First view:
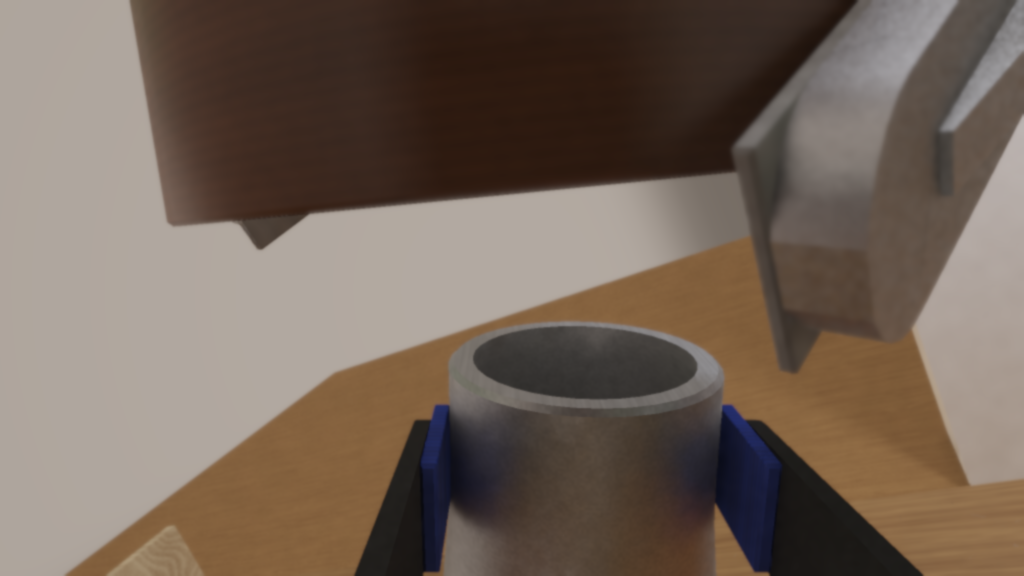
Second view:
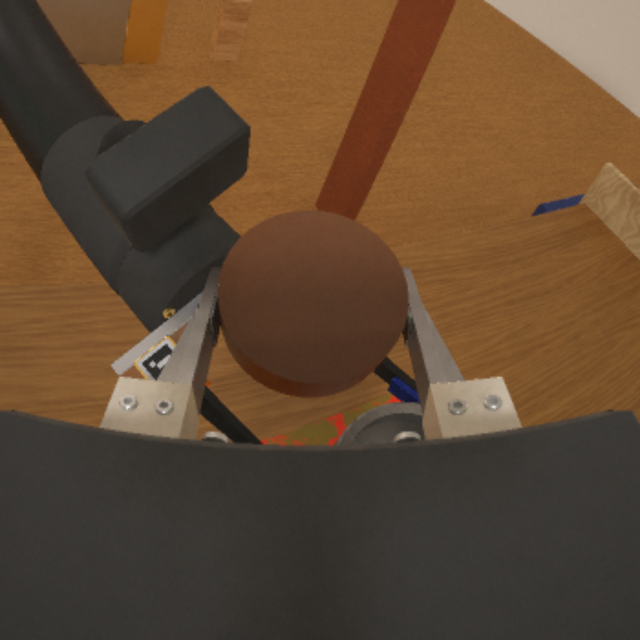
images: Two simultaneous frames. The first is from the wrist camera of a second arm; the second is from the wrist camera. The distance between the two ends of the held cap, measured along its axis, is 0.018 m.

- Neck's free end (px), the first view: (583, 356)
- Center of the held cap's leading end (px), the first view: (528, 192)
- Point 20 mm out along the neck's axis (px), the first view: (586, 237)
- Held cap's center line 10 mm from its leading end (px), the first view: (516, 60)
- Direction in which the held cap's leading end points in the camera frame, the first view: [0.10, 0.99, 0.14]
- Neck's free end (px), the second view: (402, 465)
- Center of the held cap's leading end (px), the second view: (307, 314)
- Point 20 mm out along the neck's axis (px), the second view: (412, 461)
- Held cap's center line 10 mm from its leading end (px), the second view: (311, 302)
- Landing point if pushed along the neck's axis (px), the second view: (309, 344)
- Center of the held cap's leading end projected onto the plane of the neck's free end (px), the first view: (525, 544)

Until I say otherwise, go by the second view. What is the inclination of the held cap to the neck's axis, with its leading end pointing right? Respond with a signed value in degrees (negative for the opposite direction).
-7

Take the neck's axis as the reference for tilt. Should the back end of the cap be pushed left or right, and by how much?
Left, 7°

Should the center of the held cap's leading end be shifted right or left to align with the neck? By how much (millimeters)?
29 mm right

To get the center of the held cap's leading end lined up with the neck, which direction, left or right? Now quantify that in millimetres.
29 mm right

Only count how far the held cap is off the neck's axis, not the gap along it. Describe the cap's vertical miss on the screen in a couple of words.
Too far up

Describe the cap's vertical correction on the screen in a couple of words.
Move it down

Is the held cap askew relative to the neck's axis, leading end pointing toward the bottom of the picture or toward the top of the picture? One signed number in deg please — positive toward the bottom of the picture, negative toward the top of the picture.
1
